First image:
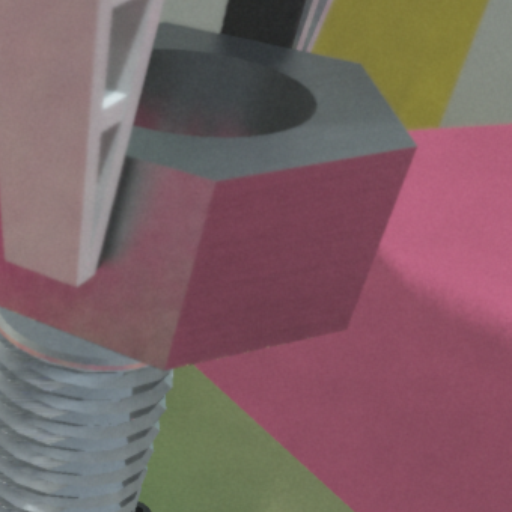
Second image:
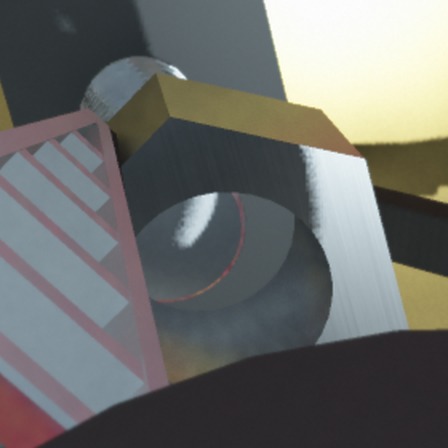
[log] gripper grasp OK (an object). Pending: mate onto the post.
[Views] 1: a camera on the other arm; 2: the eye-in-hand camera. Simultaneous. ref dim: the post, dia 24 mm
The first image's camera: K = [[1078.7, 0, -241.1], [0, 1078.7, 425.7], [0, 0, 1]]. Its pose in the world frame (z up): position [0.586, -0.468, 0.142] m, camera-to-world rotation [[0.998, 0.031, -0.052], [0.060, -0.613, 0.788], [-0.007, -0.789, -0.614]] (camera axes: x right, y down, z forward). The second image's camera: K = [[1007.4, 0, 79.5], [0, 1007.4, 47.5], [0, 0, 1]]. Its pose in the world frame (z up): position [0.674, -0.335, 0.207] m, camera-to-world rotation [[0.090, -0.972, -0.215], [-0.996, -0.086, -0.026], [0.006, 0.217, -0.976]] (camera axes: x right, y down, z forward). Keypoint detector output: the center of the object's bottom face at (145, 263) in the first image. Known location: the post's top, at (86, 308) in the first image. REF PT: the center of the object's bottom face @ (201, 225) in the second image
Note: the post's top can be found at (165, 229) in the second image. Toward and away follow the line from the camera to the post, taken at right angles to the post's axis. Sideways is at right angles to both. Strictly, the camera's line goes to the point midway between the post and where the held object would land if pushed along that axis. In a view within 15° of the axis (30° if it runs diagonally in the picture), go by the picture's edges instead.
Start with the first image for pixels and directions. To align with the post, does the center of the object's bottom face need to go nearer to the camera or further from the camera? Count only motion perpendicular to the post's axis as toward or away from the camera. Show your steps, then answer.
The first image: leading end at (145, 263), post at (86, 308)
The second image: leading end at (201, 225), post at (165, 229)
Let g be the gap along the axis, d the offset away from the first image's camera, and s the offset to the right in the first image
s ≈ 5.3 mm
In the first image it looks 6.1 mm out along the axis: 0.86 g + 0.5 d - 0.01 s = 6.1
In the second image it looks 4.9 mm across the axis (right is positive): -0.82 d + 0.58 s = 4.9
Solving: g = 8.4 mm, d = -2.2 mm
So: Further
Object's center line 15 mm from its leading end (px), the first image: (175, 139)
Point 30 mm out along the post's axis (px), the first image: (137, 64)
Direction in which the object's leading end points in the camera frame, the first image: [0.01, 0.79, 0.61]
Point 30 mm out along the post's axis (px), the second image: (188, 333)
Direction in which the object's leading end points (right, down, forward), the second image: [-0.01, -0.22, 0.98]
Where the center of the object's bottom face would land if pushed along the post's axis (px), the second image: (194, 202)
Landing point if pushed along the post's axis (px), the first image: (130, 325)
